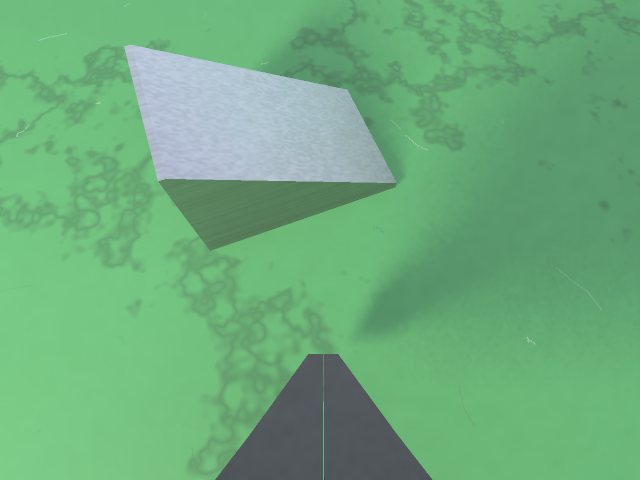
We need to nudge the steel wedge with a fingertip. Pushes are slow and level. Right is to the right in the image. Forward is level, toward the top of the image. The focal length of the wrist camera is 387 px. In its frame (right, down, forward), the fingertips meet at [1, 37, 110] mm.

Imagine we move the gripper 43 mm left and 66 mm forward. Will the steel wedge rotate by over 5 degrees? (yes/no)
yes

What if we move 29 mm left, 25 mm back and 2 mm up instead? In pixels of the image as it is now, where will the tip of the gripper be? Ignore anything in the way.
[209, 468]
